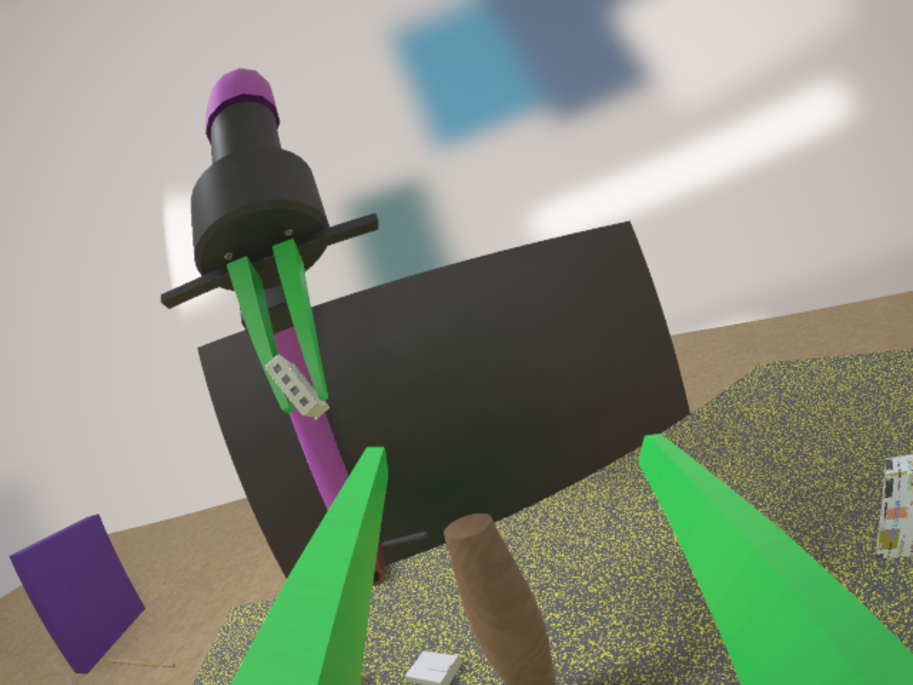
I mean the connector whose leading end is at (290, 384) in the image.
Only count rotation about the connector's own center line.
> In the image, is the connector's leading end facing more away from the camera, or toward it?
toward
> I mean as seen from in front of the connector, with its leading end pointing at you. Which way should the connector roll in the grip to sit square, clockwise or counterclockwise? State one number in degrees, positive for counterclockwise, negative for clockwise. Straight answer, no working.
-20
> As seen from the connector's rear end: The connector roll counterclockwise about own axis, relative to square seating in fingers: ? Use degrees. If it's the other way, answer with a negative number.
-20
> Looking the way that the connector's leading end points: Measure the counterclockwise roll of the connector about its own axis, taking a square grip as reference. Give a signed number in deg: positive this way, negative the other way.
-20
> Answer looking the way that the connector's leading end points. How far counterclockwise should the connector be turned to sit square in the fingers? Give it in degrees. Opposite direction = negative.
20
